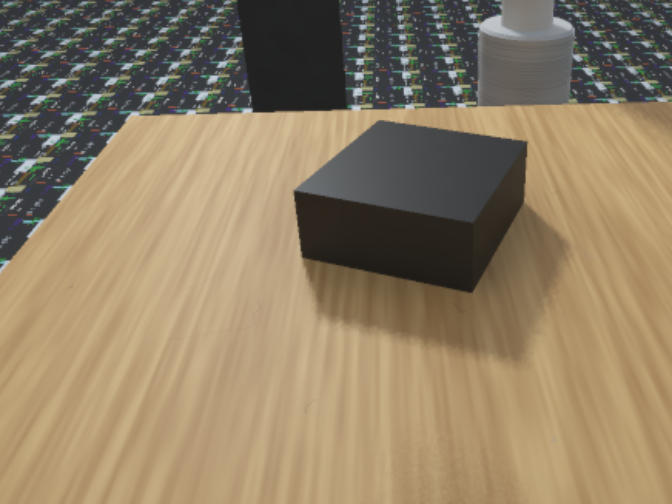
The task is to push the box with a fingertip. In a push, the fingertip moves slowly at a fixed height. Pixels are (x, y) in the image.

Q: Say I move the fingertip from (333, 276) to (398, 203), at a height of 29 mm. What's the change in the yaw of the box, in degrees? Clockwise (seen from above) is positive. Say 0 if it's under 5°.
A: 0
